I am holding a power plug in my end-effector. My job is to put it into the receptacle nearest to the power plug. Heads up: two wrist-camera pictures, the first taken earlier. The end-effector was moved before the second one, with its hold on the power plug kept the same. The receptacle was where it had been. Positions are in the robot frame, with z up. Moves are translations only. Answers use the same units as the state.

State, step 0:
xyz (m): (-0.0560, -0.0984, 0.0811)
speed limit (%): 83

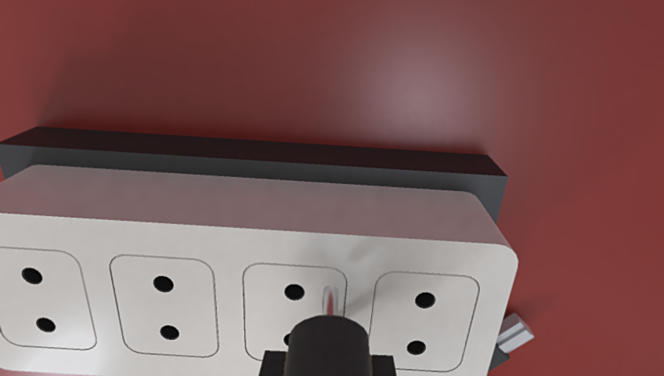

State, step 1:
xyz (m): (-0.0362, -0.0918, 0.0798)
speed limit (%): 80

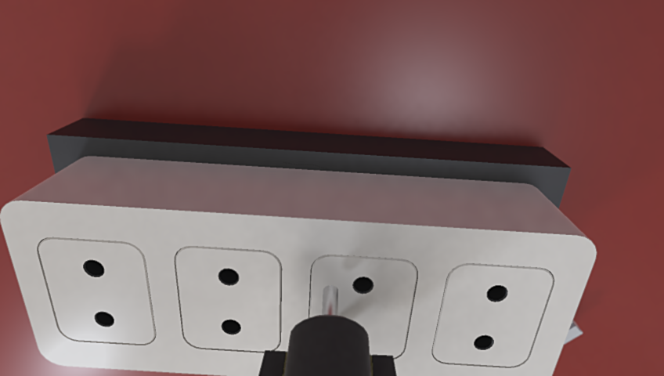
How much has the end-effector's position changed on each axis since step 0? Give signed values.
(0.0198, 0.0066, -0.0013)

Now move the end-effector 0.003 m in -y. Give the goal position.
(-0.0362, -0.0948, 0.0798)
